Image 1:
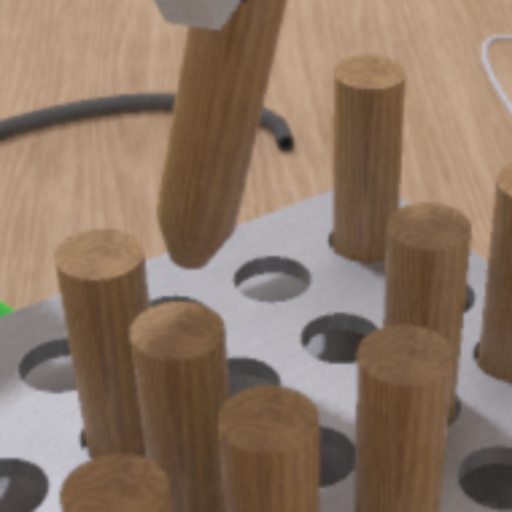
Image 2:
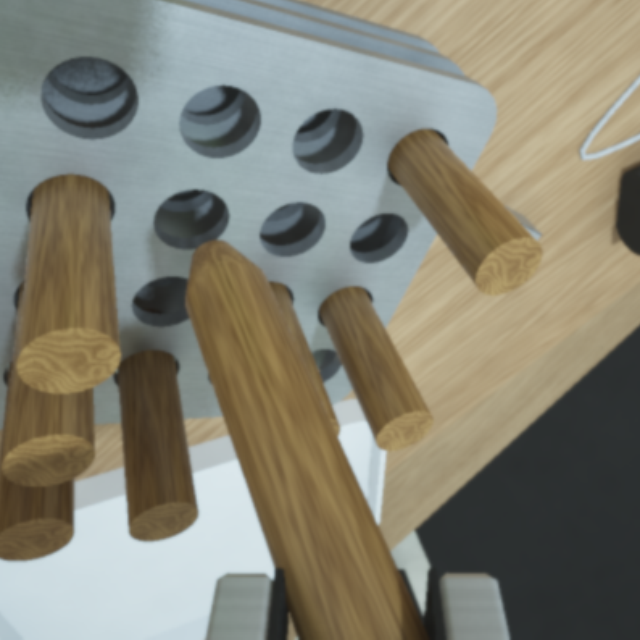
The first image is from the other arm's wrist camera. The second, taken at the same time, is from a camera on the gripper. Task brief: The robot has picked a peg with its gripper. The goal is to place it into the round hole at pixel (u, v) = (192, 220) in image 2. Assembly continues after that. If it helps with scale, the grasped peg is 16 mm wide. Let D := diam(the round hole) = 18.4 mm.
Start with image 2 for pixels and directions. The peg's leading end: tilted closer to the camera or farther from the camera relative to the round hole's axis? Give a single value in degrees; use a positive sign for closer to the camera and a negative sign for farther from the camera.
12
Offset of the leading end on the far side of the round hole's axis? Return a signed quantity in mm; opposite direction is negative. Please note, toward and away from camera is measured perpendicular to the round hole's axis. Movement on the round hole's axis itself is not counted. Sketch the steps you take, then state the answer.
Image 2: leading end at (211, 253), round hole at (192, 220)
Image 1: leading end at (188, 257), round hole at (238, 384)
Let g be the gap along the axis, d the offset away from image 2's camera, and s the offset to the right in image 2
s ≈ 2.3 mm
In image 2 it looks 7.4 mm out along the axis: 0.61 g + 0.79 d - 0.01 s = 7.4
In image 1 it looks 26.3 mm out along the axis: 0.76 g - 0.37 d + 0.54 s = 26.3
Solving: g = 27.3 mm, d = -11.7 mm
Answer: -11.7
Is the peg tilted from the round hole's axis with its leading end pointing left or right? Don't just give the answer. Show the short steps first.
Leading end at (211, 253)
50 mm back along its center line: (309, 501)
If it were straight, that would be at (274, 485)
The difference has a component of 32.4 px right
At about 7.08 px/mm, that's 32.4 / 7.08 = 4.6 mm
Its back end leans asin(4.6 / 50) = 5° that way, so its leading end points left
Answer: left
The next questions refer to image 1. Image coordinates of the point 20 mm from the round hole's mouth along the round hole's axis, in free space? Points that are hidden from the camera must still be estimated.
(233, 309)
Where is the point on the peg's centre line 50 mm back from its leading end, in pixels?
(233, 33)
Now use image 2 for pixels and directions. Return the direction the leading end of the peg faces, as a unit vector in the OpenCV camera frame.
[-0.42, -0.70, 0.58]
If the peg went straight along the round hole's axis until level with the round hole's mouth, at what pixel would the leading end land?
(191, 179)
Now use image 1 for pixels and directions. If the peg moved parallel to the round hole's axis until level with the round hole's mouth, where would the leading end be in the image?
(197, 361)
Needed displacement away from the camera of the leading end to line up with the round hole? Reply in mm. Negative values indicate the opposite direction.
-8.7
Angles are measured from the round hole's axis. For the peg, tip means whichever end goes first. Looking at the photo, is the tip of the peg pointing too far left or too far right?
It's pointing too far left.
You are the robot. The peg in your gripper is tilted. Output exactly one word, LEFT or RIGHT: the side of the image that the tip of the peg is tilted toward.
LEFT
